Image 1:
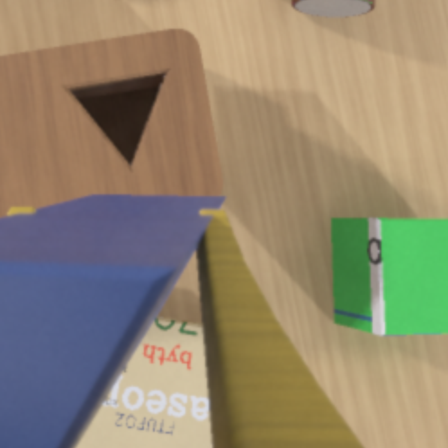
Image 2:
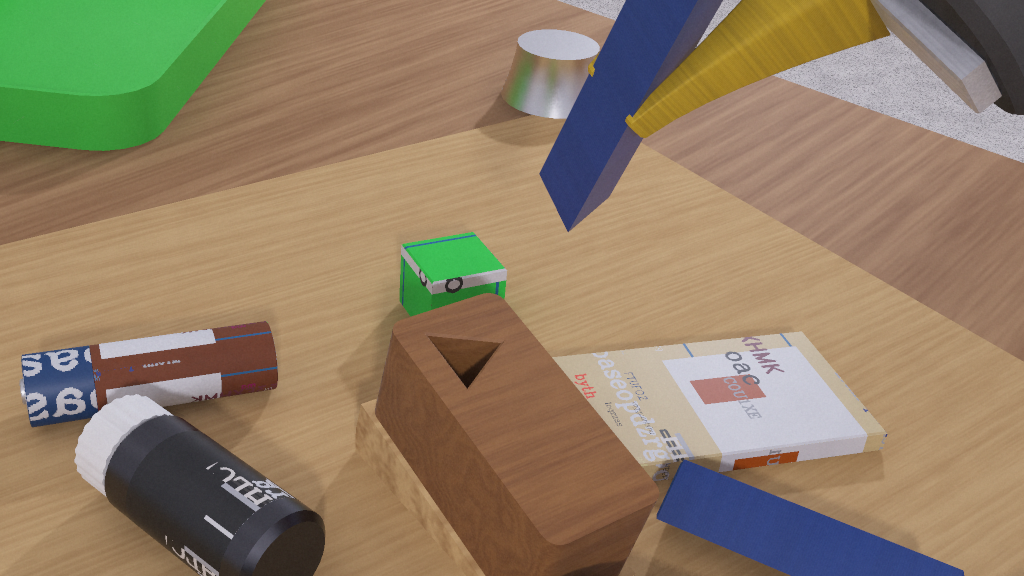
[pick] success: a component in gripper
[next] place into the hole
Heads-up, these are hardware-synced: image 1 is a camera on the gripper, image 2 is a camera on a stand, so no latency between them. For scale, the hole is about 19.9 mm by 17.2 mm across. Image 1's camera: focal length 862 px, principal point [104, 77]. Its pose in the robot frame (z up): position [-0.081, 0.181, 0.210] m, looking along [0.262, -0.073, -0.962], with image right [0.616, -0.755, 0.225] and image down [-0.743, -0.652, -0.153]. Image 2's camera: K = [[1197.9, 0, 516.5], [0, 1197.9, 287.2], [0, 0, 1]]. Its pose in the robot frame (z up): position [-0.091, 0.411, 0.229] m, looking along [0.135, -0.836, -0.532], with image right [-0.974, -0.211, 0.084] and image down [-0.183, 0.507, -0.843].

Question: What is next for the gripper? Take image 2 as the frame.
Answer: Swing the component's tail end 7 deg left and 7 deg to the far side, pivoting on its tip. Twist it 10 deg counterclockwise, as seen from its tail end. Shift the component 14.1 mm left and 16.8 mm to the near side. Then push it straight in.
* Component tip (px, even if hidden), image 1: [160, 233]
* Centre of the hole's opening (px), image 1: [121, 108]
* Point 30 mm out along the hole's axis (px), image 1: [124, 93]
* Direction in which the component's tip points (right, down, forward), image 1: [0.17, 0.09, 0.98]
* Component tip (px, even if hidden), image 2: [571, 202]
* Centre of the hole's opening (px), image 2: [465, 353]
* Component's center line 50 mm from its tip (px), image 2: [652, 53]
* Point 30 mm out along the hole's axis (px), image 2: [489, 271]
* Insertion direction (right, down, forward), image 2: [-0.22, 0.71, 0.67]
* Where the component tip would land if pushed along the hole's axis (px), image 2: [529, 326]
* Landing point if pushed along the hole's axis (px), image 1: [147, 219]
